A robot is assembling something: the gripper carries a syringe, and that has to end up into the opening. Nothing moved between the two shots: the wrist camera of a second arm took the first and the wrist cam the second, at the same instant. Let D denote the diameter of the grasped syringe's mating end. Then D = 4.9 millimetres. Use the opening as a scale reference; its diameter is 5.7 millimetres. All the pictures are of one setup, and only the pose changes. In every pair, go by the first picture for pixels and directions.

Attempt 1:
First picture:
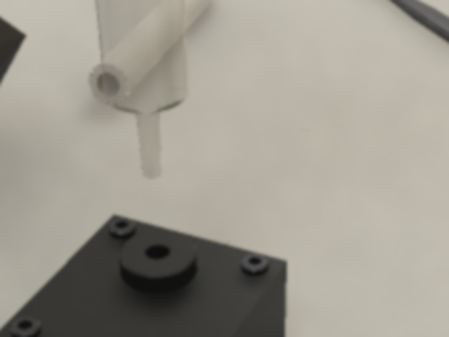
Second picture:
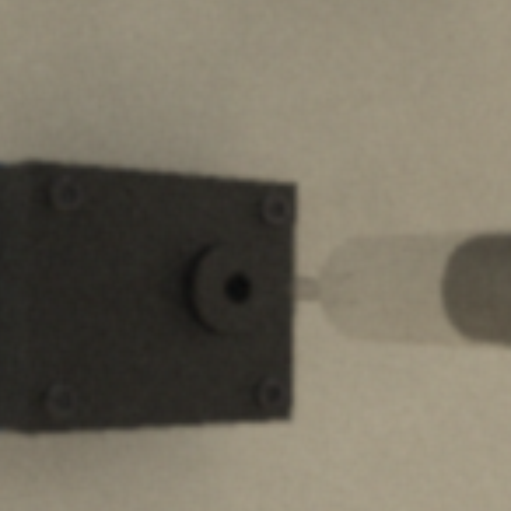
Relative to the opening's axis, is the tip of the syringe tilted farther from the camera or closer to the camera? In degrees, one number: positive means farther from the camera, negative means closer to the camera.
0
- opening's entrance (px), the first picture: (157, 251)
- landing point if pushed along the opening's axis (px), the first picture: (157, 251)

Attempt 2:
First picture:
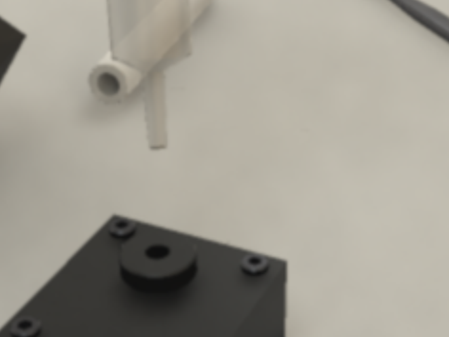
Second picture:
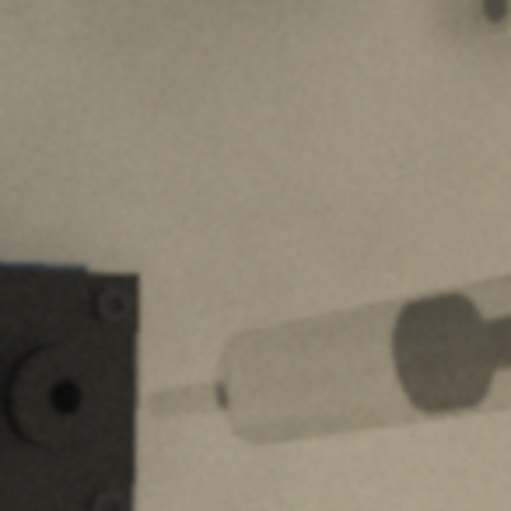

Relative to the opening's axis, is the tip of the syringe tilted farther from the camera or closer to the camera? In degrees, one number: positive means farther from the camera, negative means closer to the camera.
-21
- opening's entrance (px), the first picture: (157, 251)
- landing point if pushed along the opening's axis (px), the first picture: (164, 243)

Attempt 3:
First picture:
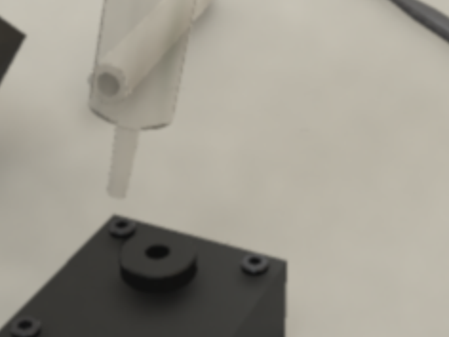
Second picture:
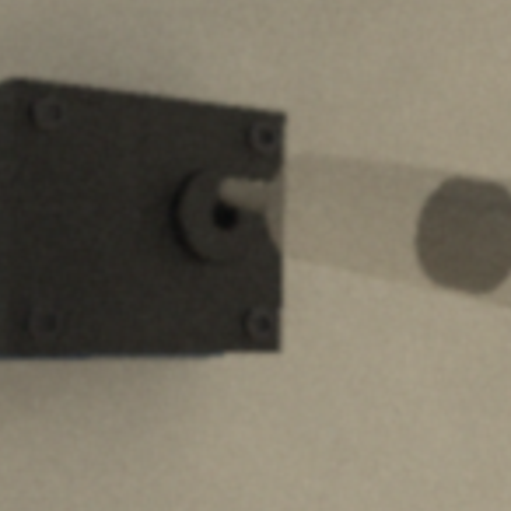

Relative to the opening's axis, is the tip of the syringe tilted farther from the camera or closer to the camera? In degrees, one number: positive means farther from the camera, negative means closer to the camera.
-4
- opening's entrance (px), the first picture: (157, 251)
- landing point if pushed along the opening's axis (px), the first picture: (124, 276)

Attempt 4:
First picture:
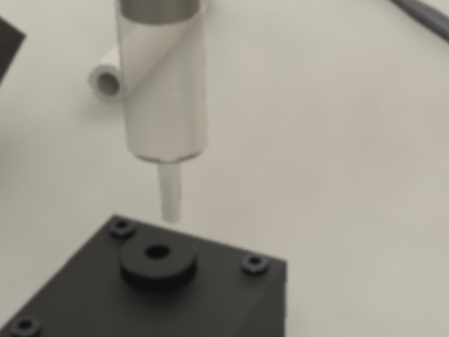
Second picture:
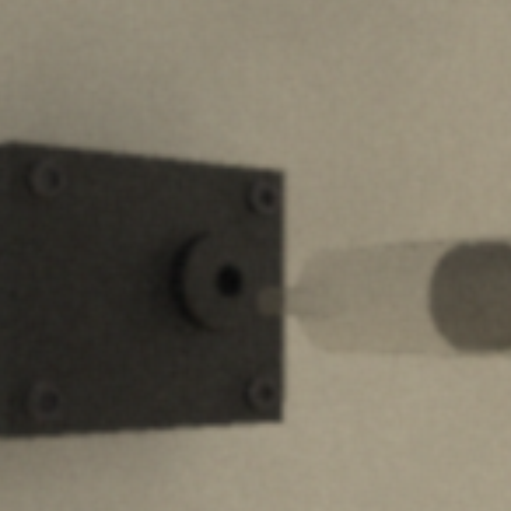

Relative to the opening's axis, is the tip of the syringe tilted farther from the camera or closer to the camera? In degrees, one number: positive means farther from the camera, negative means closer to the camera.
0
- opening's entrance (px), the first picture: (157, 251)
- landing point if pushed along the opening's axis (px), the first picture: (174, 253)
